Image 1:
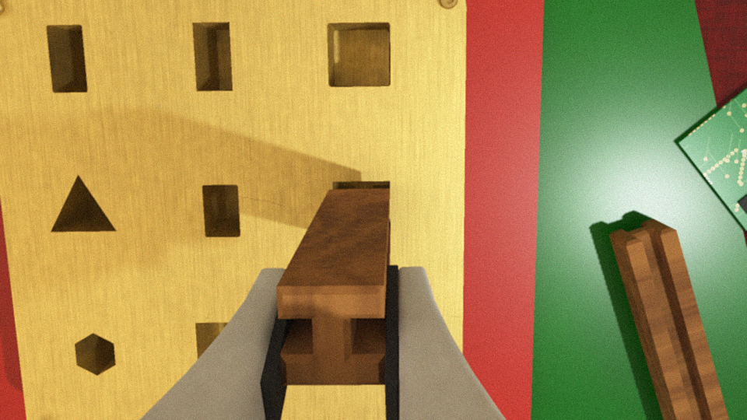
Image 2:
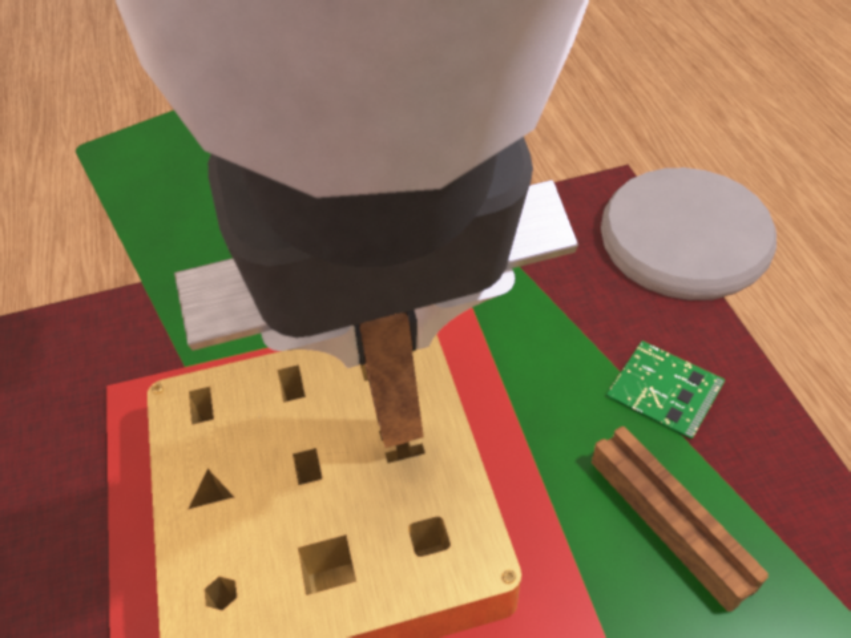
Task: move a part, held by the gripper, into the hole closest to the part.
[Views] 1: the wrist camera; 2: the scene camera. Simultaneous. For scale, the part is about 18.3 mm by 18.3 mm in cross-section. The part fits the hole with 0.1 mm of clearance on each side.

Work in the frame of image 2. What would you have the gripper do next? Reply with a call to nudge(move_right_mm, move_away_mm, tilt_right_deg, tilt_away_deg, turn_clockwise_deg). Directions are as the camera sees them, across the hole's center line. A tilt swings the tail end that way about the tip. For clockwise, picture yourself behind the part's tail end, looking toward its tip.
nudge(0.1, 0.0, 1, 2, 0)
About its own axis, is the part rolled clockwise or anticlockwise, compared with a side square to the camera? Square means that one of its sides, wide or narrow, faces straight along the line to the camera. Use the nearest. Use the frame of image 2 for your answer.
Anticlockwise
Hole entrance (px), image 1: (361, 209)
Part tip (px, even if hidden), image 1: (360, 217)
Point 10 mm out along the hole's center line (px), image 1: (360, 215)
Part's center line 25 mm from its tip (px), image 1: (355, 238)
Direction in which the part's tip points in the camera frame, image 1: [0.03, -0.21, 0.98]
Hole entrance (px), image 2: (401, 442)
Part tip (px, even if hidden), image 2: (399, 427)
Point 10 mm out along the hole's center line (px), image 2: (400, 431)
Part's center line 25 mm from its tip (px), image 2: (394, 398)
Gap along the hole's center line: 14 mm
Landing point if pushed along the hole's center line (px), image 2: (401, 442)
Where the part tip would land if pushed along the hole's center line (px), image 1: (361, 209)
